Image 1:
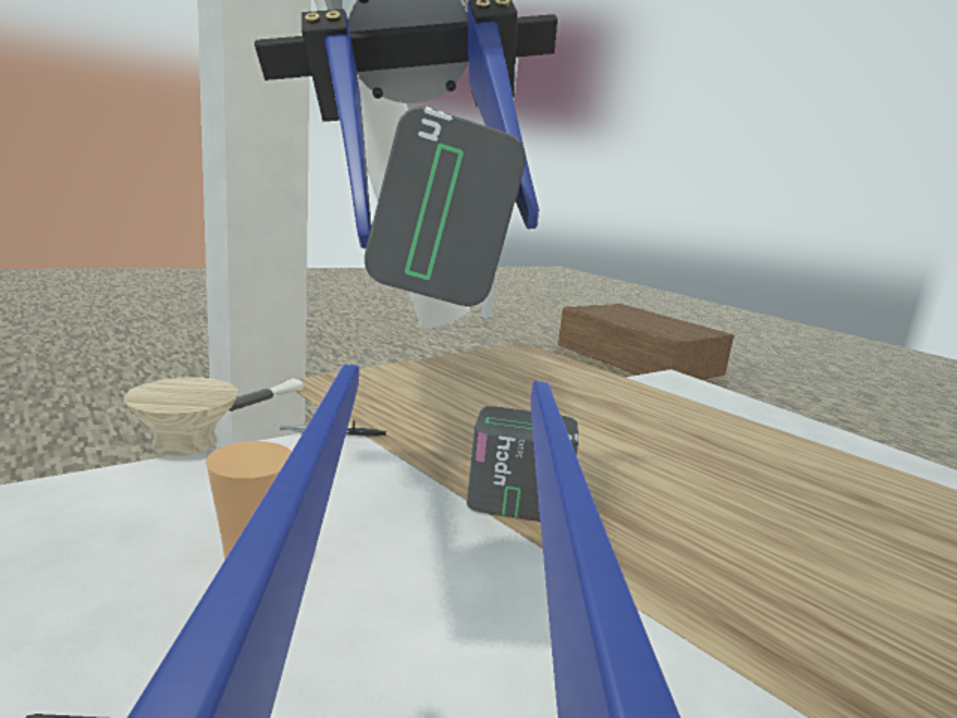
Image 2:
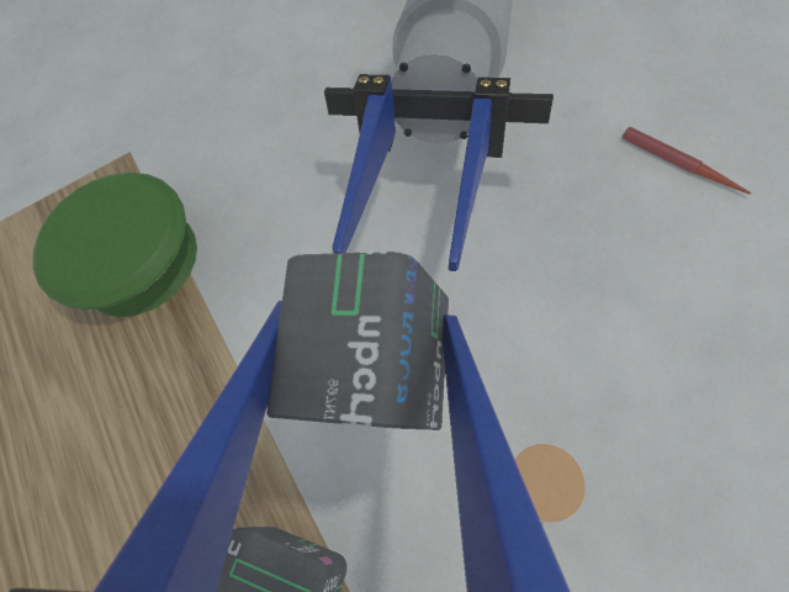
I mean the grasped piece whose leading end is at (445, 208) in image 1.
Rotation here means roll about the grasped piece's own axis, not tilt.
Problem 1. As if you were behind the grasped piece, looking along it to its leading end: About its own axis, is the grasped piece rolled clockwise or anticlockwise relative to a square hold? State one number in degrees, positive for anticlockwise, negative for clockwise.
22.8
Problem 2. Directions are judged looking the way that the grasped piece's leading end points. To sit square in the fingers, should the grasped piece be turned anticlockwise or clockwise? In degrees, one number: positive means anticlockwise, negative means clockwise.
-22.8
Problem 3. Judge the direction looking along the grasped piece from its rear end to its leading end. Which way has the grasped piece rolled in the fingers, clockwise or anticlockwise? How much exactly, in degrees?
anticlockwise, 22.8°
